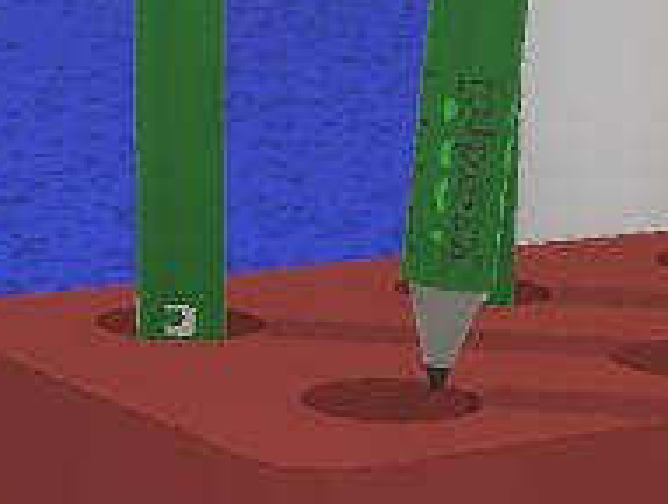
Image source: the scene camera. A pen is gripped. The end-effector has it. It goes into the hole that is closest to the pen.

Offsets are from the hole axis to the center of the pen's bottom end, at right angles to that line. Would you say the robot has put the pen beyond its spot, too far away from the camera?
Yes
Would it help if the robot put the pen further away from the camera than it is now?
No
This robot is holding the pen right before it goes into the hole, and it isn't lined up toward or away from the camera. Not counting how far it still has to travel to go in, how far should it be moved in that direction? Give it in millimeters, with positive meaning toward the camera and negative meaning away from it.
+3 mm
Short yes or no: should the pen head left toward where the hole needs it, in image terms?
Yes
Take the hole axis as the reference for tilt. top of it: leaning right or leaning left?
right
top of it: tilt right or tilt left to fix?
left
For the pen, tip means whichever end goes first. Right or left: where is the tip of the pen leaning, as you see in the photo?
left
